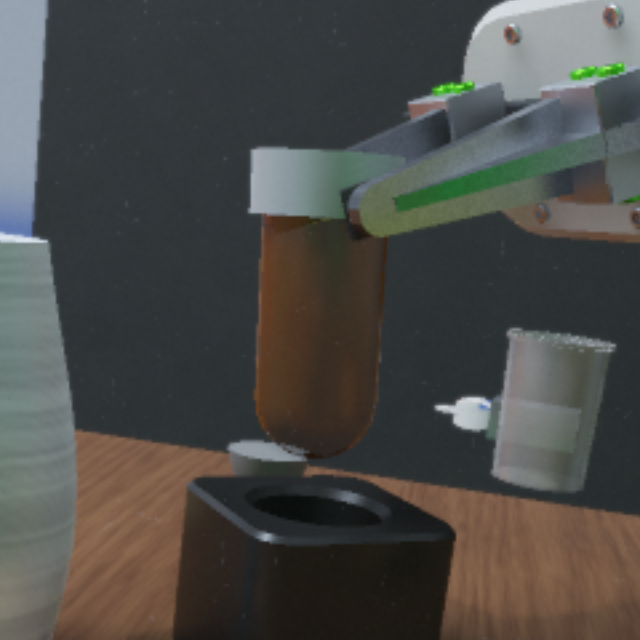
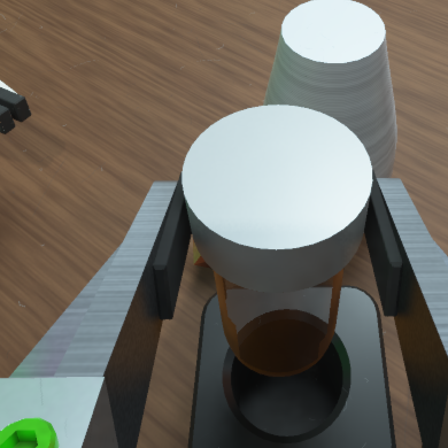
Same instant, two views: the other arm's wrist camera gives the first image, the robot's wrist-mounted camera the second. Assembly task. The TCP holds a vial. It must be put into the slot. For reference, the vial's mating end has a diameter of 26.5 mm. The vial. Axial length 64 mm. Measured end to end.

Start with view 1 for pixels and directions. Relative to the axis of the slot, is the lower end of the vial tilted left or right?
Right

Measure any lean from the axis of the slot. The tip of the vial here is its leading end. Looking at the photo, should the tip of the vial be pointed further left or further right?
It should be pointed further left.

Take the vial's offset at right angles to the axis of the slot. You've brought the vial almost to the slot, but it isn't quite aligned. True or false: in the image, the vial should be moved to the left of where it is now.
False

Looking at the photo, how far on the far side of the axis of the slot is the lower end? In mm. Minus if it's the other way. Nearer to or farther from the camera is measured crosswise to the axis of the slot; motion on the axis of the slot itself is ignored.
-3.1

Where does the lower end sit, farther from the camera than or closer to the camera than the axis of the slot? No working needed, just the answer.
Closer
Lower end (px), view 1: [312, 456]
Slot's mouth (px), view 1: [318, 504]
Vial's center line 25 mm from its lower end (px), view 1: [318, 343]
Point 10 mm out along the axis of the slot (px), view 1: [323, 461]
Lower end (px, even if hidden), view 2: [279, 339]
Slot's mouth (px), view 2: [286, 371]
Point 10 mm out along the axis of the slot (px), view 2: [285, 357]
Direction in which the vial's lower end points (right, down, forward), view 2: [0.00, 0.72, 0.70]
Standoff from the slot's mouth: 11.5 mm
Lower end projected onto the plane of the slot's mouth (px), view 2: [281, 356]
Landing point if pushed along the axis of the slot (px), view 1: [306, 506]

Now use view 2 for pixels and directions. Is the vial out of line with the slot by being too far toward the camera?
No

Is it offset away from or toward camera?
Away
